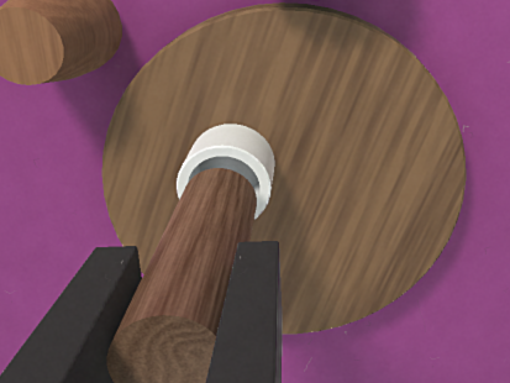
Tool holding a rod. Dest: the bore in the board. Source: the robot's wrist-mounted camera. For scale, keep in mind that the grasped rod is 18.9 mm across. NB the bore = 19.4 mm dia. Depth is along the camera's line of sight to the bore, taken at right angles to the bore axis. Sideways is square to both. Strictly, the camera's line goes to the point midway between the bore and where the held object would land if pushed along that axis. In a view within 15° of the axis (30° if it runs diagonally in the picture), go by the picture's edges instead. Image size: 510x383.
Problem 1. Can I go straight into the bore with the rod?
Yes. It's lined up and straight, so slide it straight in.
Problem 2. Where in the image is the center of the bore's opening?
(223,188)
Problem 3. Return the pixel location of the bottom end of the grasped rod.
(220,201)
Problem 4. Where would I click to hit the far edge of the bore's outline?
(213,218)
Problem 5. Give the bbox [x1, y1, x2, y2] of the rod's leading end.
[182, 168, 256, 233]
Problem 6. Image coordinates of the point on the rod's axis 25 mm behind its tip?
(202,256)
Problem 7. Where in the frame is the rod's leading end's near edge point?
(230,169)
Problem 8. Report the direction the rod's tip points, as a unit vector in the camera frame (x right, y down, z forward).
[-0.09, -0.32, 0.94]
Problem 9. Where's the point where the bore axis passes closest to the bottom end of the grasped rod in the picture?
(219,201)
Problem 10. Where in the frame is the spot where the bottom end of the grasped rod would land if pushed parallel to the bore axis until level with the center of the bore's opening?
(224,188)
